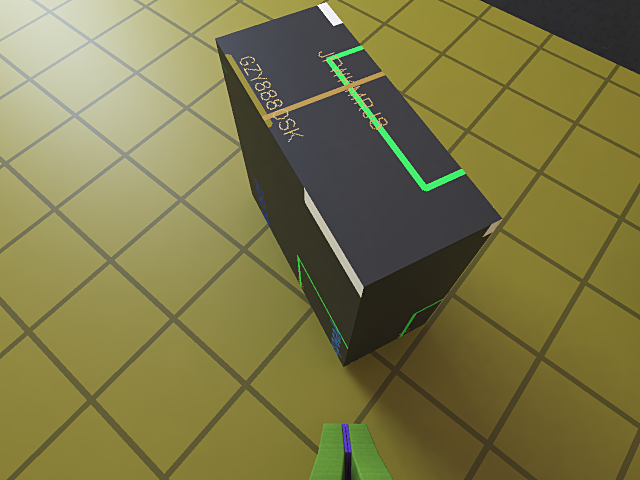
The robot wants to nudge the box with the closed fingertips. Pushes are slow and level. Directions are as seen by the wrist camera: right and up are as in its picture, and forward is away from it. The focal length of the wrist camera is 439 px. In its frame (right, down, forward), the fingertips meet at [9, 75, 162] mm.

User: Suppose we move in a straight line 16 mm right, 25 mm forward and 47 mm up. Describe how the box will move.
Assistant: It slides, and turns counterclockwise by about 10° (seen from above).
